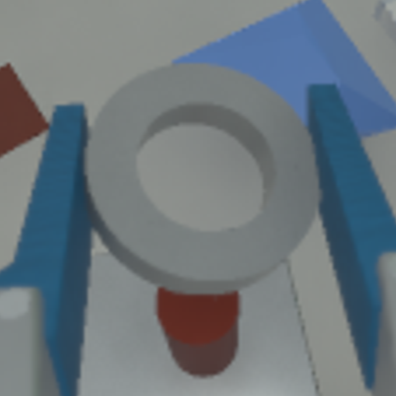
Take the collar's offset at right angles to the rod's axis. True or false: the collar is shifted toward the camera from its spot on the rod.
False

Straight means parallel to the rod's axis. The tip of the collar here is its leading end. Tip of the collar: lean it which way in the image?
Right

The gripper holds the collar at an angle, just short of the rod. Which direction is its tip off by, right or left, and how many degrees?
Left, 14 degrees

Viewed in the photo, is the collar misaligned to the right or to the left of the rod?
Right

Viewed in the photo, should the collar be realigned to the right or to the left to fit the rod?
Left

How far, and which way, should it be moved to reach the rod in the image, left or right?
3.2 mm left
